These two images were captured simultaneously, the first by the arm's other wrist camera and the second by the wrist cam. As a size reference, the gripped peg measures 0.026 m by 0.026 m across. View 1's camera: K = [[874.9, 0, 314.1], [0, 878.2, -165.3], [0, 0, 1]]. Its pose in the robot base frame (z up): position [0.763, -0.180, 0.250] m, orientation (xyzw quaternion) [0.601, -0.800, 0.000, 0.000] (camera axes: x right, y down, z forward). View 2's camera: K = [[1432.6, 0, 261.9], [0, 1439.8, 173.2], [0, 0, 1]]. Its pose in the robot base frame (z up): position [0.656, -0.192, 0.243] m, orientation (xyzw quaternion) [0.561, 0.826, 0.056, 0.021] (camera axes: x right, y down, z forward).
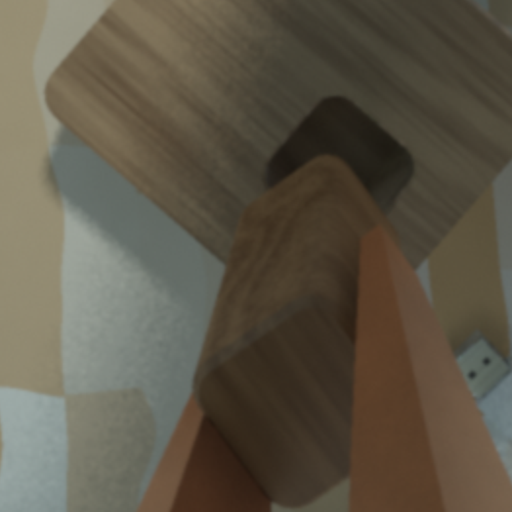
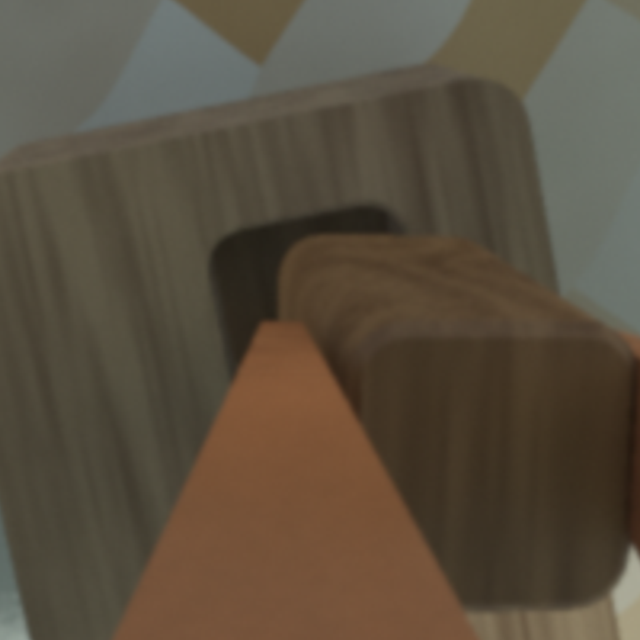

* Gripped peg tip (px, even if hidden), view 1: (319, 231)
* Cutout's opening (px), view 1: (339, 171)
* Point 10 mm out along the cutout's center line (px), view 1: (341, 190)
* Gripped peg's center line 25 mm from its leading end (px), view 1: (312, 304)
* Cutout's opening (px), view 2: (318, 316)
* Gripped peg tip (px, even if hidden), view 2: (382, 340)
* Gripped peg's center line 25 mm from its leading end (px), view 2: (428, 395)
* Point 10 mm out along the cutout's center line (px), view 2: (323, 333)
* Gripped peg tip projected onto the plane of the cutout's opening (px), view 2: (367, 308)
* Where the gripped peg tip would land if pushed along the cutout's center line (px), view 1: (319, 193)

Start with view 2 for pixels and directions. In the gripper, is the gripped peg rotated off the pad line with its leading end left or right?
Left

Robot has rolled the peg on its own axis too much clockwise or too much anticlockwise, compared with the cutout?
clockwise

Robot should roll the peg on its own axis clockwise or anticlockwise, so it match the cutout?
anticlockwise

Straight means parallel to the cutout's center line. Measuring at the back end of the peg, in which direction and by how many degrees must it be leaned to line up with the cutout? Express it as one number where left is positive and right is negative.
+5°

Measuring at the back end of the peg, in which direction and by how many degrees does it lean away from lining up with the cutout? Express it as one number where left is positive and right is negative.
-5°

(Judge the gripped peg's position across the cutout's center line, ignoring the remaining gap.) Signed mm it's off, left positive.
-7 mm

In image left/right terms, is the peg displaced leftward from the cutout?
No

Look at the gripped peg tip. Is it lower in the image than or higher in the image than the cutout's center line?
Higher

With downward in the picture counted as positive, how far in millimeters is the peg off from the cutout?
-1 mm

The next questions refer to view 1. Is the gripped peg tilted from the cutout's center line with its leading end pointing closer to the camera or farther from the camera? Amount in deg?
3 degrees closer

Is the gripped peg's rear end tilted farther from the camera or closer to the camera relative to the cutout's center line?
Farther

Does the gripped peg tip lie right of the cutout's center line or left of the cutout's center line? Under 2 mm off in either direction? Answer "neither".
Left
